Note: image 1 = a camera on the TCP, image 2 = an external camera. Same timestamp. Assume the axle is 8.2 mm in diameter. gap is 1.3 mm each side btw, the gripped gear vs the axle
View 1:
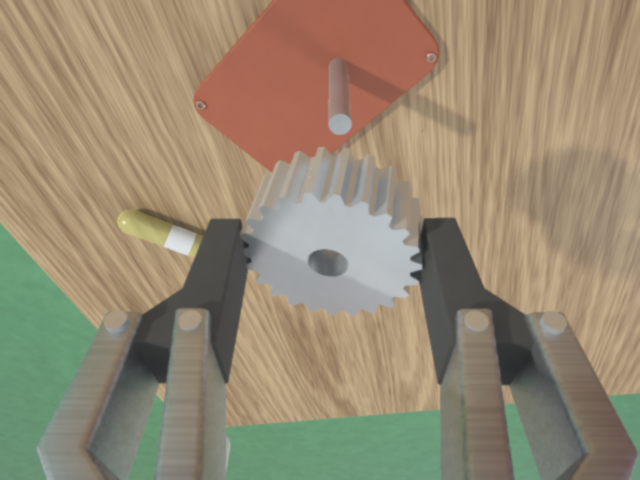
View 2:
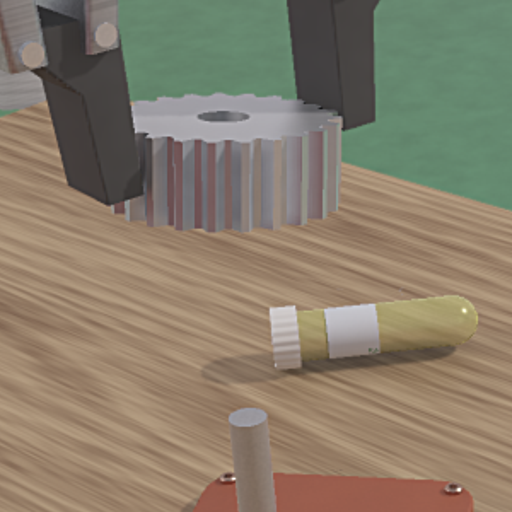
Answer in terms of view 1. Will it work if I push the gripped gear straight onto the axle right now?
No. Tilt the gripped gear's tail end 8.9° to the right and 3.7° toward the viewer, pivoting on its leading end. Move the gripped gear 1.4 mm to the right and 2.7 mm toward the viewer. Then guide it straight on.
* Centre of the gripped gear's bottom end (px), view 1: (337, 216)
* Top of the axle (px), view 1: (340, 124)
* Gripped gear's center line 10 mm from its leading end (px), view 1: (332, 241)
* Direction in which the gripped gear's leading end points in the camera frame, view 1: [0.17, -0.72, 0.67]
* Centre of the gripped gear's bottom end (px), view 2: (223, 202)
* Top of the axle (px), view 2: (247, 417)
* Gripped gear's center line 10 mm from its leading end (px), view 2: (223, 153)
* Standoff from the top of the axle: 48.1 mm
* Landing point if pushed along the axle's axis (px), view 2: (245, 410)
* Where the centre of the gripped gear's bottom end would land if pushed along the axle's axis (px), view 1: (336, 131)
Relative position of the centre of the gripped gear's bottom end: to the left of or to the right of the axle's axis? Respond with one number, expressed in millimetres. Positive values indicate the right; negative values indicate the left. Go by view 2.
-0.2
